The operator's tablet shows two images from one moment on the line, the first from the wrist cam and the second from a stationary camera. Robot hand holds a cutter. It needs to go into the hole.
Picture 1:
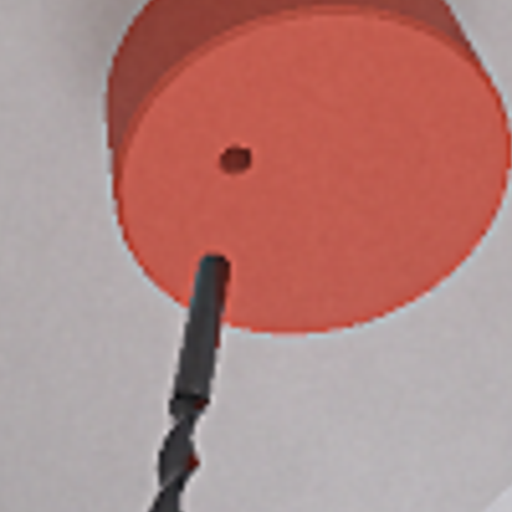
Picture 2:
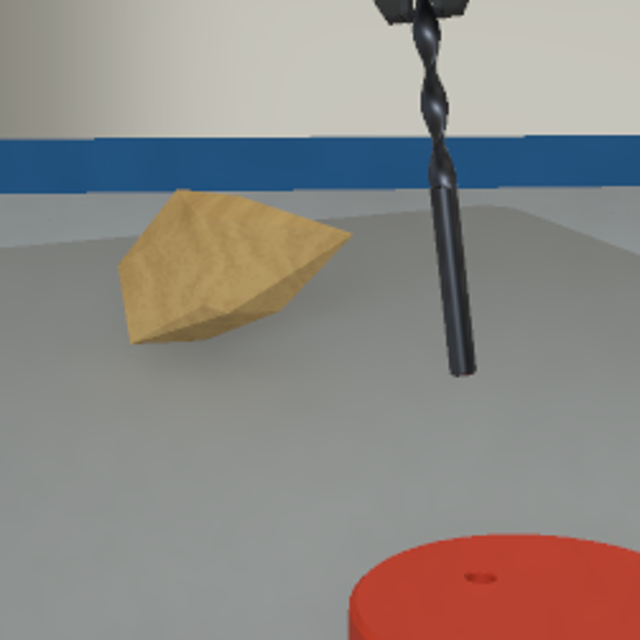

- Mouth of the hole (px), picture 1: [235, 160]
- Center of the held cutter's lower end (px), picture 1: [214, 265]
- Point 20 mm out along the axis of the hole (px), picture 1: [258, 253]
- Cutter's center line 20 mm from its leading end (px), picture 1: [195, 370]
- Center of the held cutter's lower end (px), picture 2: [463, 374]
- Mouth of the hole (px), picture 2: [480, 576]
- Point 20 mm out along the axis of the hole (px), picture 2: [489, 441]
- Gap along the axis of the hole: 27.3 mm
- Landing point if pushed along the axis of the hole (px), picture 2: [452, 558]
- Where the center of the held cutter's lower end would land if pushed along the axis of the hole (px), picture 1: [189, 135]

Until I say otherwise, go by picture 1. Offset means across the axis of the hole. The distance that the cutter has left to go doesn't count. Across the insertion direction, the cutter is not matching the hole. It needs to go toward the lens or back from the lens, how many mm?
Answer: Back from the lens, 5.2 mm.

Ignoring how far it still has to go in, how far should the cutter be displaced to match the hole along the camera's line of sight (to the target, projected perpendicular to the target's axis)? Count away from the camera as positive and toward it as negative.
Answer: +5.2 mm

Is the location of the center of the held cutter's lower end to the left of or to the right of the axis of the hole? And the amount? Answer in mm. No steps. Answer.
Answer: Left, 5.0 mm

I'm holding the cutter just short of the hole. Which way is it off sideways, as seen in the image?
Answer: Left.

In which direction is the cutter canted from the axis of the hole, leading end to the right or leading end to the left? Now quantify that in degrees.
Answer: Right, 11°

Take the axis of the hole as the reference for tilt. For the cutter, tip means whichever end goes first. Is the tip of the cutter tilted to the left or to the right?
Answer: The tip is tilted to the right.

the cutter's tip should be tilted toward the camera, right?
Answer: yes

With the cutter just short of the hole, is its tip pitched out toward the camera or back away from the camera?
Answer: Back away from the camera
